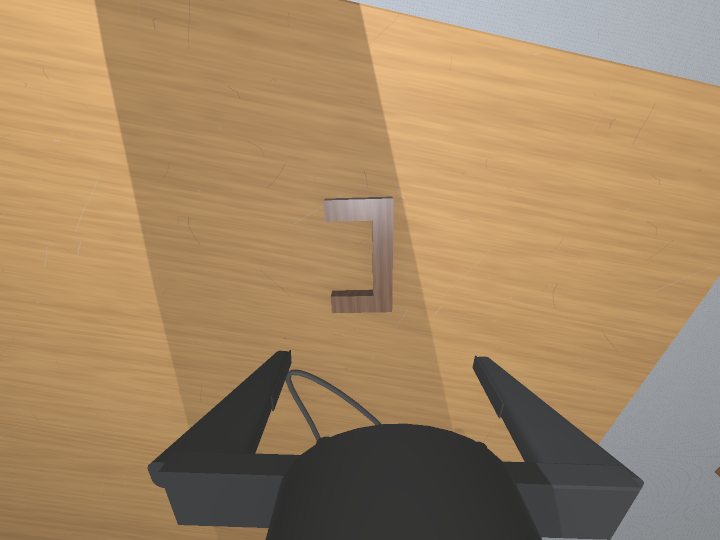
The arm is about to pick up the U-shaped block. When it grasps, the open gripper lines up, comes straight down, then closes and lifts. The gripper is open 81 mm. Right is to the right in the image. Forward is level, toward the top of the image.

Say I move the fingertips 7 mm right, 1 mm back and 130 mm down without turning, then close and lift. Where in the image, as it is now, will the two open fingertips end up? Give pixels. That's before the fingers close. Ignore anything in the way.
(336, 261) and (427, 263)

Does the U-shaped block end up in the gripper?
No

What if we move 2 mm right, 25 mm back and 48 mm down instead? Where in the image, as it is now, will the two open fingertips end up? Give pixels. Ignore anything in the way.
(315, 338) and (442, 342)

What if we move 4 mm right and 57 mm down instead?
(320, 297) and (447, 301)

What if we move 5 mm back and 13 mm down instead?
(298, 346) and (462, 350)

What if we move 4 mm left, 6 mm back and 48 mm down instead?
(304, 313) and (436, 317)
